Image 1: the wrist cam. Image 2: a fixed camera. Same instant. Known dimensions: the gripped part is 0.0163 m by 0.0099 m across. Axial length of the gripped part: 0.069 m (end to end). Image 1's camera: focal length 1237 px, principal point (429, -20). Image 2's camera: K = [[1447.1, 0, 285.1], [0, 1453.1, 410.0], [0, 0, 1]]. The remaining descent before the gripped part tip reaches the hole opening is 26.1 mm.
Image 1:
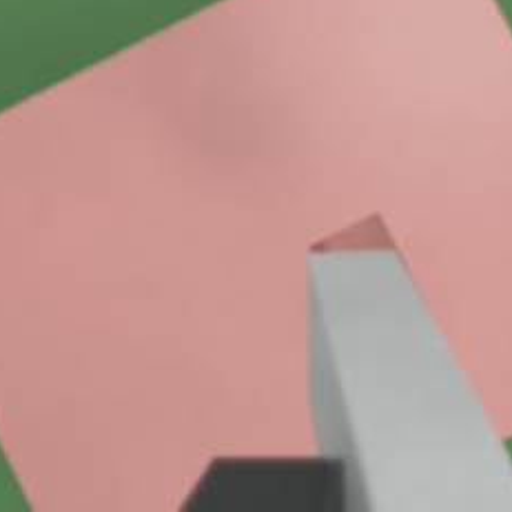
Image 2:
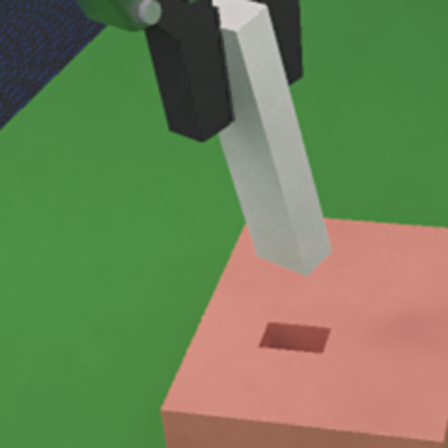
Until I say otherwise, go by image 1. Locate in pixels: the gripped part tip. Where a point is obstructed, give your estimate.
(350, 322)

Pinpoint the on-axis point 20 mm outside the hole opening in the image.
(360, 321)

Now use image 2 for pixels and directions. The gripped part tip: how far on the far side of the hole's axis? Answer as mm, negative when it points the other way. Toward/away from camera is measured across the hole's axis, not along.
-0.4

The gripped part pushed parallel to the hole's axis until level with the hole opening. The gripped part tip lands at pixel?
(301, 338)

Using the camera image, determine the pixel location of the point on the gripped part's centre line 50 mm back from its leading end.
(245, 85)

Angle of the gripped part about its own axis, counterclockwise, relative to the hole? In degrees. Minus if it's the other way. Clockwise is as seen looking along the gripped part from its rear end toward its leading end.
-27

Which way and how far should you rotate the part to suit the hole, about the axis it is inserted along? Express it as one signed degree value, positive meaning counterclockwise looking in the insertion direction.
+27°

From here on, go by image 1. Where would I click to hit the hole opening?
(371, 285)

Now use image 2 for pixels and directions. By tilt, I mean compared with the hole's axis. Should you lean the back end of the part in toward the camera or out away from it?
away

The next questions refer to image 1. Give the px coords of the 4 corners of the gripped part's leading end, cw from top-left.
(307, 252), (394, 249), (393, 391), (306, 395)

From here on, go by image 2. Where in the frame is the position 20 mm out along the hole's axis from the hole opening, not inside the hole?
(290, 274)

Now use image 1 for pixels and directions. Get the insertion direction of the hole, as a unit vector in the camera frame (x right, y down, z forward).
[0.02, 0.03, 1.00]

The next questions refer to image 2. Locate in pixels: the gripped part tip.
(294, 254)

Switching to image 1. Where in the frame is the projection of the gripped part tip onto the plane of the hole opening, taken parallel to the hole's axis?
(366, 275)

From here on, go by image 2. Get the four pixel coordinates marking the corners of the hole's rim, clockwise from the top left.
(268, 321), (331, 328), (322, 353), (258, 347)

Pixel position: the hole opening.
(295, 337)

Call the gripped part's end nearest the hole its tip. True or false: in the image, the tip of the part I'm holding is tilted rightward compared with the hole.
True

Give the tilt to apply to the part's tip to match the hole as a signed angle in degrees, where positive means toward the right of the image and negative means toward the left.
-9°

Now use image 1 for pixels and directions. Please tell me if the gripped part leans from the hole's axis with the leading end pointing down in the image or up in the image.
Up
